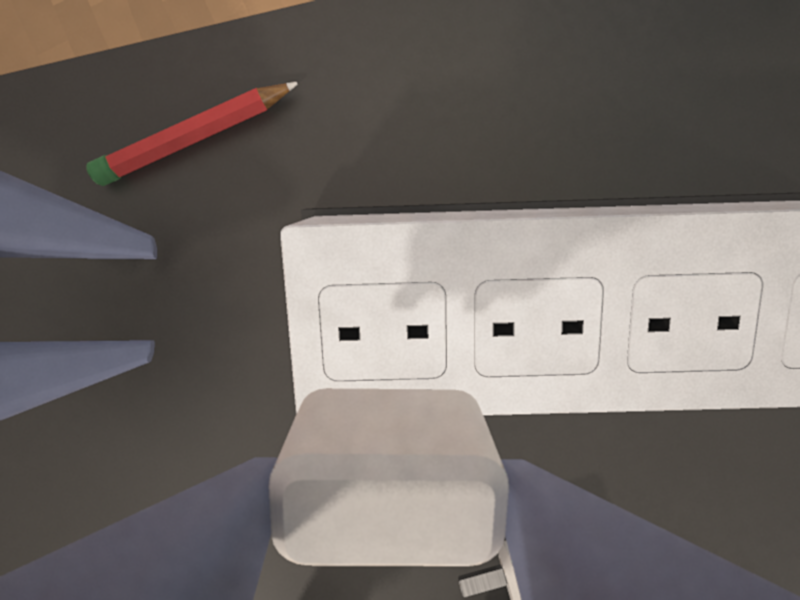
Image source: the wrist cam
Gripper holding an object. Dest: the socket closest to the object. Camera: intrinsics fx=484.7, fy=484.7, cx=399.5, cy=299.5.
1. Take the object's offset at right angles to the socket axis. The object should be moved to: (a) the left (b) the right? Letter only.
a

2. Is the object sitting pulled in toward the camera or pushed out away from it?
Pushed out away from the camera, 8.6 mm.

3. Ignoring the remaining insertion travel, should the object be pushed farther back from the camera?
No.

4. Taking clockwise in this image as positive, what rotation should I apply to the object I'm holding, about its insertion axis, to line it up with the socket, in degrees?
-2.8°
